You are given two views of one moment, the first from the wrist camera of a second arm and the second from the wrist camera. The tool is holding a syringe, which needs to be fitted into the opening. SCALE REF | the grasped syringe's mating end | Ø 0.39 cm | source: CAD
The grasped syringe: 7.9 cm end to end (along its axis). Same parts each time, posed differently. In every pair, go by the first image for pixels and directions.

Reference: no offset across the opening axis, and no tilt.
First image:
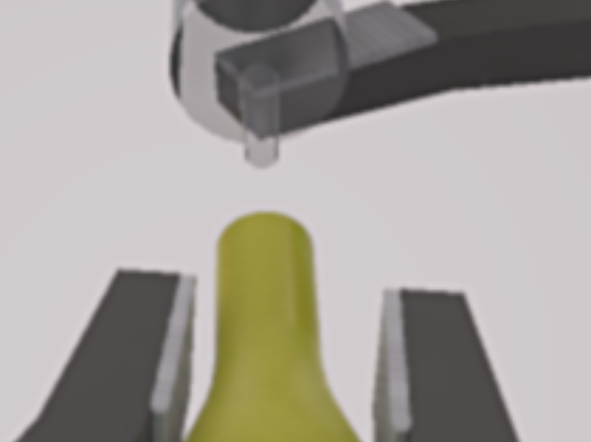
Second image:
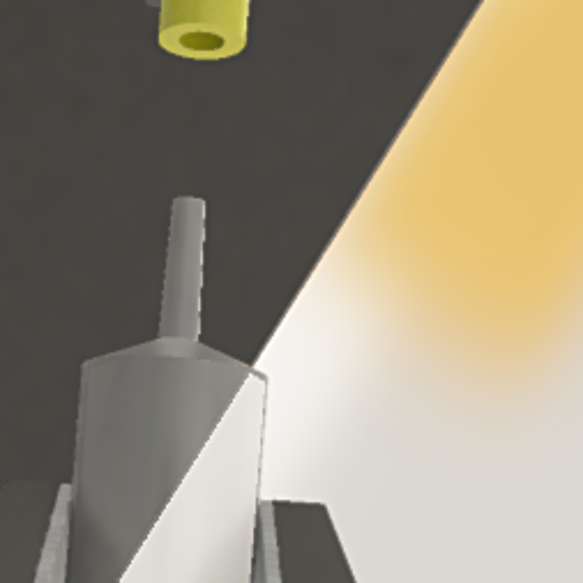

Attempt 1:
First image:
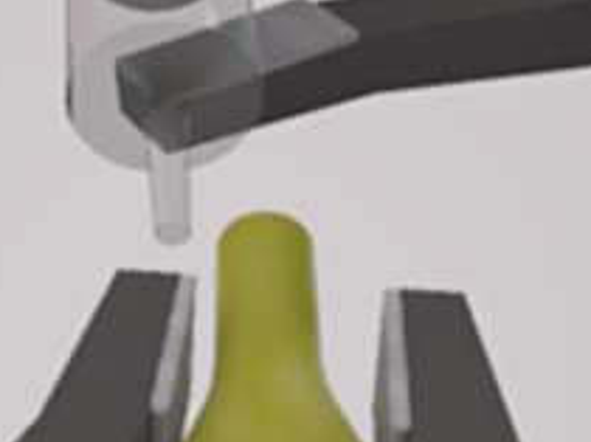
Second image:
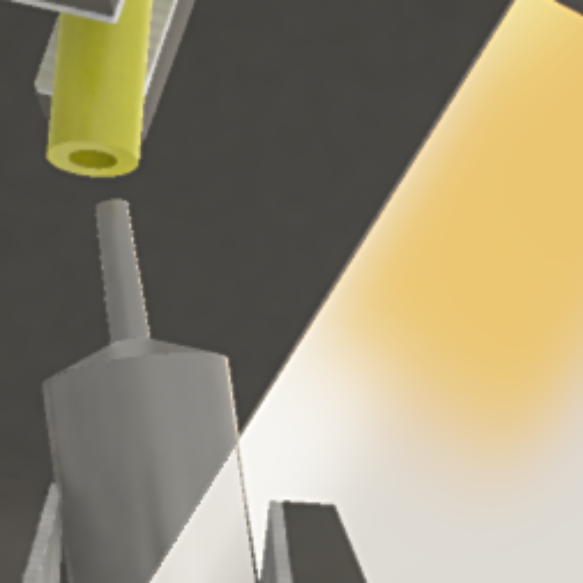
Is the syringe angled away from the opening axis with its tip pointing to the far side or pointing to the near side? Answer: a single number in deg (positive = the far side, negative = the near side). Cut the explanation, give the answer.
12

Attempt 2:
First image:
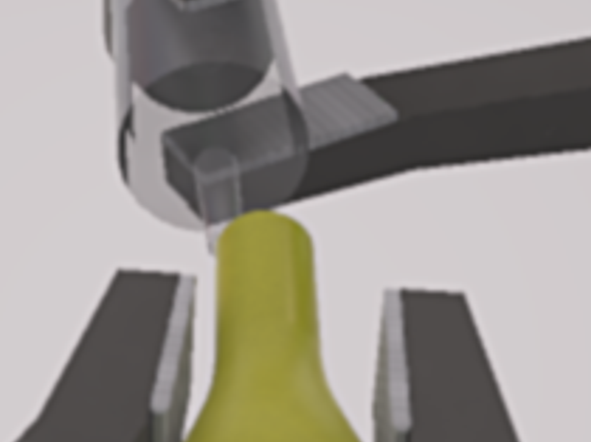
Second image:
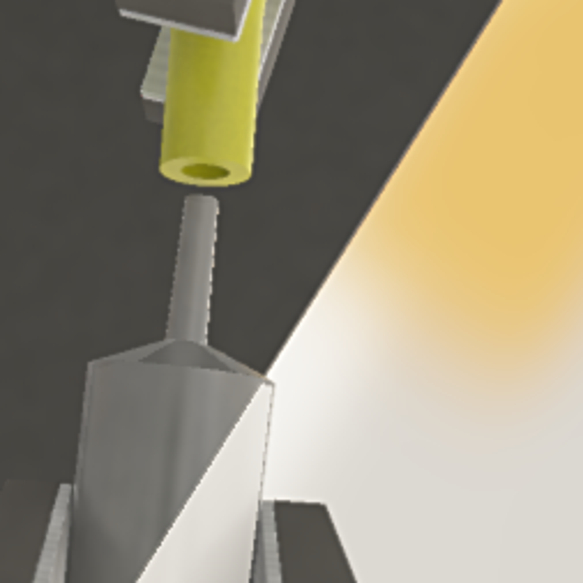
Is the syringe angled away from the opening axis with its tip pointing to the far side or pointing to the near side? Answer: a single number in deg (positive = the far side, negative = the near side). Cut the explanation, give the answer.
-2

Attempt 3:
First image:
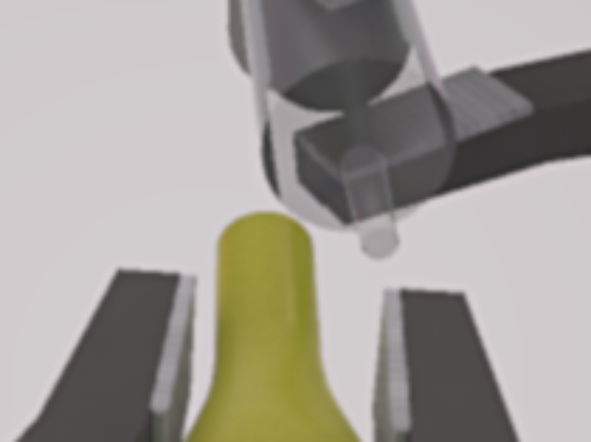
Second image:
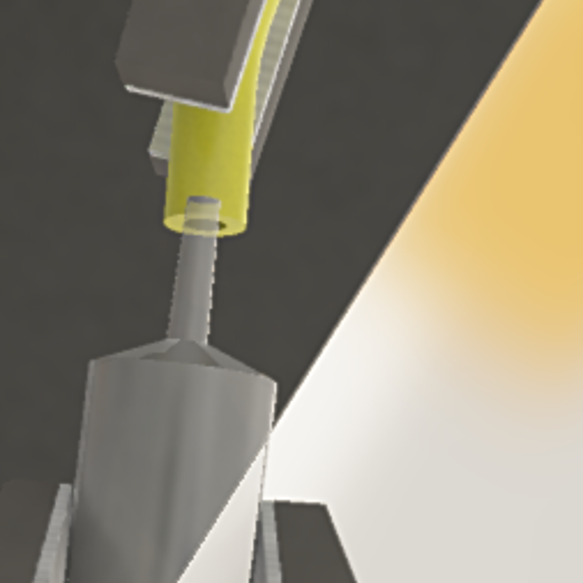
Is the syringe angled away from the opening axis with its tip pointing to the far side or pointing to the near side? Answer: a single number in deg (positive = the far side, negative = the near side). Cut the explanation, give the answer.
-2
